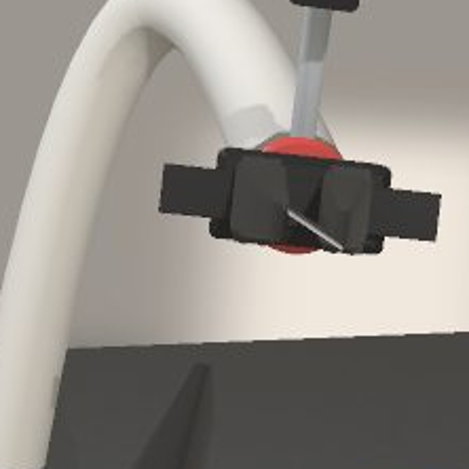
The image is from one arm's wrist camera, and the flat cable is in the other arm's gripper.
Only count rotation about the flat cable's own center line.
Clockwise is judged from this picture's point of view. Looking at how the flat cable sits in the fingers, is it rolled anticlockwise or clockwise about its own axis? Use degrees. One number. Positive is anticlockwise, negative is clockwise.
-28
